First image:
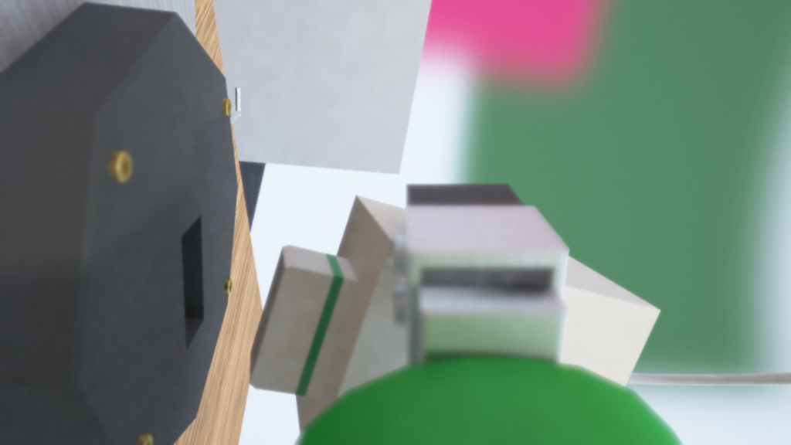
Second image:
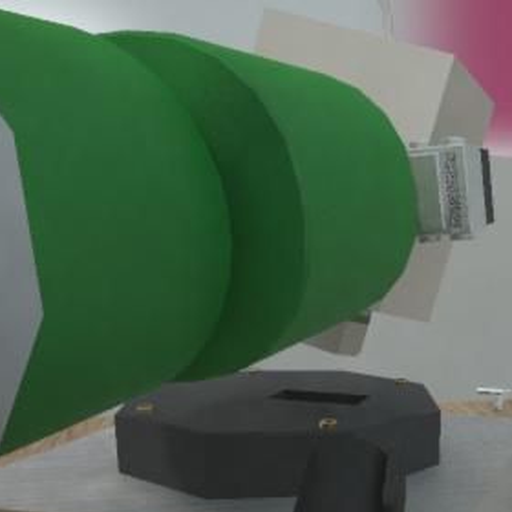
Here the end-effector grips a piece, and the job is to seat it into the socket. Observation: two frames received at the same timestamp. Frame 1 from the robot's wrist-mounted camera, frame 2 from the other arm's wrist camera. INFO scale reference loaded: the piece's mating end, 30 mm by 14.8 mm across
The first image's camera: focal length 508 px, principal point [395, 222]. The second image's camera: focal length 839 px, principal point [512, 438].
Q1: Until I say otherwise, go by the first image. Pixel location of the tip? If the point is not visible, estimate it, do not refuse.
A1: [266, 313]

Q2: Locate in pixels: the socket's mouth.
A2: [193, 281]

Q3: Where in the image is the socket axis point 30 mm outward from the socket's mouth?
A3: [315, 289]

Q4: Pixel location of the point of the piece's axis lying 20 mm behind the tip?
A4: [348, 328]

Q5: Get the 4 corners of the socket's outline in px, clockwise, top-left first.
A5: [201, 214], [204, 318], [186, 351], [181, 237]

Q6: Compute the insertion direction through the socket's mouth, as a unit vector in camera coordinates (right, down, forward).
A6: [-0.99, -0.08, -0.10]

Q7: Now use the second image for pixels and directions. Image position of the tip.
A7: [305, 341]

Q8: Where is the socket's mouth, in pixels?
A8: [319, 397]

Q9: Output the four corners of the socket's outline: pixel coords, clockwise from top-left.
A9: [265, 398], [285, 389], [371, 395], [355, 405]

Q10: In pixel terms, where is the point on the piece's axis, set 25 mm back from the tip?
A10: [328, 261]

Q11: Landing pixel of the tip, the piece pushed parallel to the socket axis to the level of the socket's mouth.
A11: [307, 404]

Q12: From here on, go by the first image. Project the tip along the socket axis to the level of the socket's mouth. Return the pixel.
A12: [178, 307]

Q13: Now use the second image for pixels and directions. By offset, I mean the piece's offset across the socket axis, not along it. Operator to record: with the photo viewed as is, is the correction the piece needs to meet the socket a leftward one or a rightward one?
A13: Rightward

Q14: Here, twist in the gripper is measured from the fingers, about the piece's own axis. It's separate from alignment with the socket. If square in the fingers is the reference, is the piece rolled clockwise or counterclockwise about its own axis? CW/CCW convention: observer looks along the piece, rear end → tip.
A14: Clockwise

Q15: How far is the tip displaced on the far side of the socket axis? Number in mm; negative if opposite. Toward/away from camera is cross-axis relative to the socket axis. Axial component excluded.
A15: -10.8

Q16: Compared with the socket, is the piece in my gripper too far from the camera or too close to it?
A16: It's too close to the camera.

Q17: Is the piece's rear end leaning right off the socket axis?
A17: Yes

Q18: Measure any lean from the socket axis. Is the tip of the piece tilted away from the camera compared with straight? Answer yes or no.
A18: no

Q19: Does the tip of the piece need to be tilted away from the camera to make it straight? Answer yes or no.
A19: yes

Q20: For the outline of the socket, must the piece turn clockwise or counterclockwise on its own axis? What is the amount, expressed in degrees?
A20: 6° counterclockwise

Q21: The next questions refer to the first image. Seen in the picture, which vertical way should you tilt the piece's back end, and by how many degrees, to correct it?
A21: Up, 8°

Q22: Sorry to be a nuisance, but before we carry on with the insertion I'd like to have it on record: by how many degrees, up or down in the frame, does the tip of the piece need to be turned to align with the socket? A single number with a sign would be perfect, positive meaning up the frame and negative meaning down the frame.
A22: -8°
